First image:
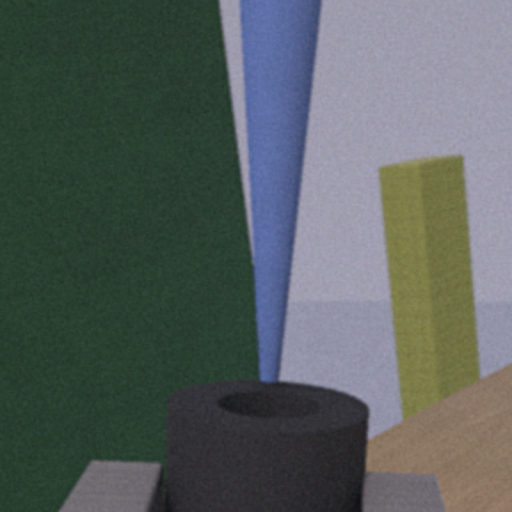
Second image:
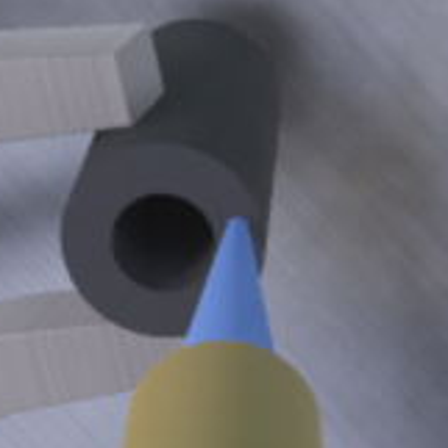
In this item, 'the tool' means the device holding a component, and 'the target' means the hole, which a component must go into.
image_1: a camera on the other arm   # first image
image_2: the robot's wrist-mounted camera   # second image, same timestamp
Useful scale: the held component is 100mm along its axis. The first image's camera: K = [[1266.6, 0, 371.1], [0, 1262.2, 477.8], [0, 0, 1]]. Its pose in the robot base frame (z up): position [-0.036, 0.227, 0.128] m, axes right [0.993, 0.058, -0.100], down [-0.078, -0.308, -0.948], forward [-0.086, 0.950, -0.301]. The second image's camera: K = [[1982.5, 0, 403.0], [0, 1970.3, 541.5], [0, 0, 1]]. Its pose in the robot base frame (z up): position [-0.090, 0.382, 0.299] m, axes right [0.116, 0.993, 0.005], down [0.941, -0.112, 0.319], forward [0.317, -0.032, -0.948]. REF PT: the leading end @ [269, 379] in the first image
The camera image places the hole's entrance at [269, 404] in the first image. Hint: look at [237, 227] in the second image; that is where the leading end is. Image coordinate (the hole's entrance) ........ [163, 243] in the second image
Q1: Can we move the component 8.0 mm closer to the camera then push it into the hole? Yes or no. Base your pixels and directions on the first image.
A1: Yes. It's already straight, so go ahead.
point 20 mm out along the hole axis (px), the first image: [276, 210]
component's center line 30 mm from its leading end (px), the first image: [277, 96]
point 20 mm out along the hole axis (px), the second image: [145, 314]
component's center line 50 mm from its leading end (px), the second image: [224, 420]
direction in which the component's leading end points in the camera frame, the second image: [-0.05, -0.45, 0.89]
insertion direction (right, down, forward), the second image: [-0.02, -0.47, 0.88]
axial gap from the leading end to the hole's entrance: 0.7 mm
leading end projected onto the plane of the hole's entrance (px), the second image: [238, 225]
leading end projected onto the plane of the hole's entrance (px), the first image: [269, 385]
